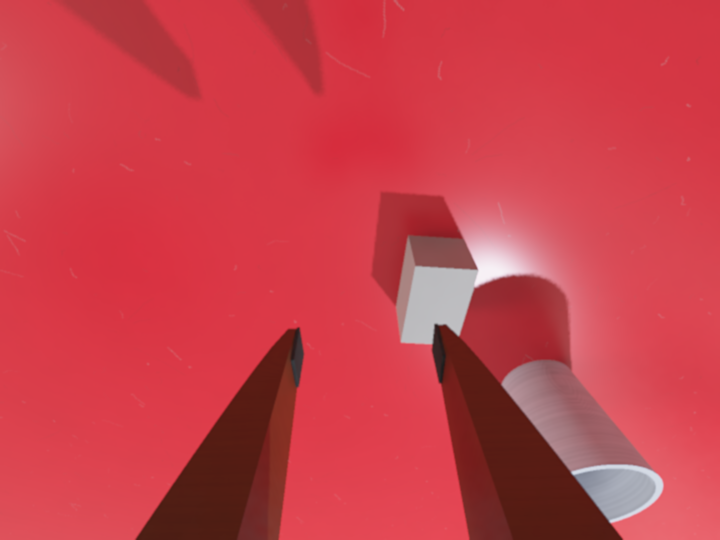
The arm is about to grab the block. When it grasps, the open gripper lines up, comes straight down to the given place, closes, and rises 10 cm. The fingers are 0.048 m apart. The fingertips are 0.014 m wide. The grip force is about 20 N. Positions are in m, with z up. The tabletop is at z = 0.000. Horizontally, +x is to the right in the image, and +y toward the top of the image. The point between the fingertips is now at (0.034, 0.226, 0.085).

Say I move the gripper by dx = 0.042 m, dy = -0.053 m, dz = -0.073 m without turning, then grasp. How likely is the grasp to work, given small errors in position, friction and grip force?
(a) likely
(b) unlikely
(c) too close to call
a

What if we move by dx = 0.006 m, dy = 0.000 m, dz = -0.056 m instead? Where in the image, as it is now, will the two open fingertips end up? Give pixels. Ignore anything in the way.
(328, 259) and (426, 256)

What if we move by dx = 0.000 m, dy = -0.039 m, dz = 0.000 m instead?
(310, 406) and (422, 403)
